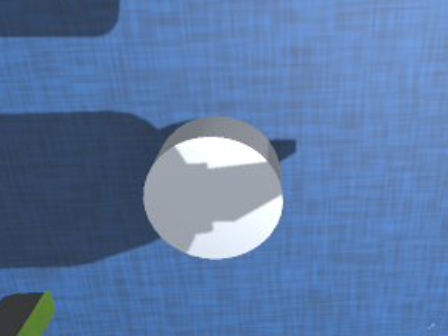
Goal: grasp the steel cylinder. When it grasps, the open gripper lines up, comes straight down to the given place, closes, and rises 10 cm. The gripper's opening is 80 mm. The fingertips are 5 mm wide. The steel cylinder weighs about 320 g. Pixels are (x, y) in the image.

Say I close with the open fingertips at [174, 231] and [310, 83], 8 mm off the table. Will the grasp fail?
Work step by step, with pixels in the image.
Way in: clear.
The fingers overlap it by 14 mm from their tips.
Width at the pads: 48 mm
Once gripped, the pads press on it head-on.
Weight: about 320 g
Center of mass: [216, 187], 1 mm horizontally from the middle of where it's gripped
The pads can hold that.
Answer: No.
